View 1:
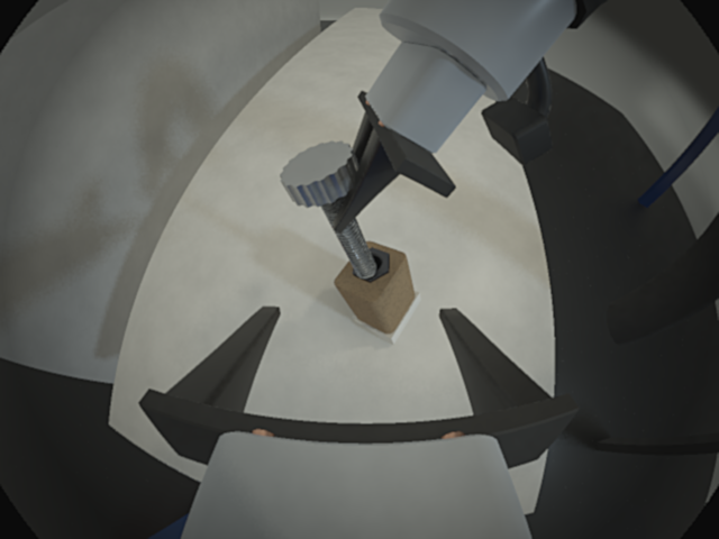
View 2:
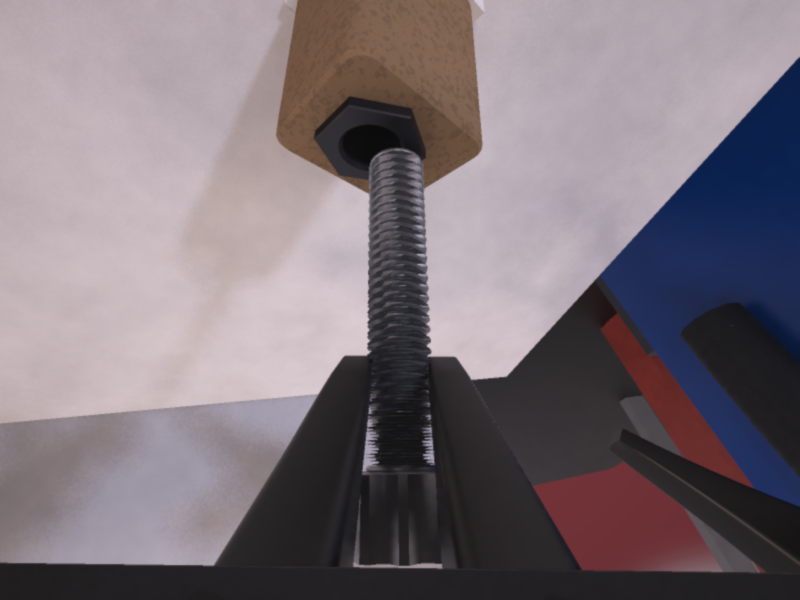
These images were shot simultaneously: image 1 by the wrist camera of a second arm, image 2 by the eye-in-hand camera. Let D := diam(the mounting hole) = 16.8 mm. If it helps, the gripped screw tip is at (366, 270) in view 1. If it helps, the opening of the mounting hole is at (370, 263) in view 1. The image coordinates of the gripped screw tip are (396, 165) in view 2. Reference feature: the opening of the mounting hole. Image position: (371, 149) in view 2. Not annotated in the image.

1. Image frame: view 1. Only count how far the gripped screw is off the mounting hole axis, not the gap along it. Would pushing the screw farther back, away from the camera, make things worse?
No
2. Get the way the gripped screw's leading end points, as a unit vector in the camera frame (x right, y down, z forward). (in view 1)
[0.28, 0.55, 0.79]
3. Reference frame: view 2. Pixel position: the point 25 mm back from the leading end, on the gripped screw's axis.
(397, 239)
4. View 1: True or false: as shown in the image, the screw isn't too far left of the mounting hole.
False
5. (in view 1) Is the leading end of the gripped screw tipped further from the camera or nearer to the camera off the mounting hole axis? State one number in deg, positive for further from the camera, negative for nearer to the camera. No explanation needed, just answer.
1.5
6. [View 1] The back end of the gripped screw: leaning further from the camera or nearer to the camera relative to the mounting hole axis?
nearer
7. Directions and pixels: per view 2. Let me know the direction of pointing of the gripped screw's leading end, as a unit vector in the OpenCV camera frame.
[-0.02, -0.92, 0.38]
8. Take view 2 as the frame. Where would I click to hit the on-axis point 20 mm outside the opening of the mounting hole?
(368, 208)
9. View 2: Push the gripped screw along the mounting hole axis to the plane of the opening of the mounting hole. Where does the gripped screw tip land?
(396, 159)
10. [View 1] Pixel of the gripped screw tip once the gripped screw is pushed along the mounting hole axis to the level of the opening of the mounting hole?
(367, 271)
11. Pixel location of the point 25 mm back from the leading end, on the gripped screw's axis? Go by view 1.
(356, 249)
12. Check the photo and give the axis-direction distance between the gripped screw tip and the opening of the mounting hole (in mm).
2.0 mm
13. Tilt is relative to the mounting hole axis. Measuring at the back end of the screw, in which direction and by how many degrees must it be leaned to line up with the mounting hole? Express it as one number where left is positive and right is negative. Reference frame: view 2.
+1.6°
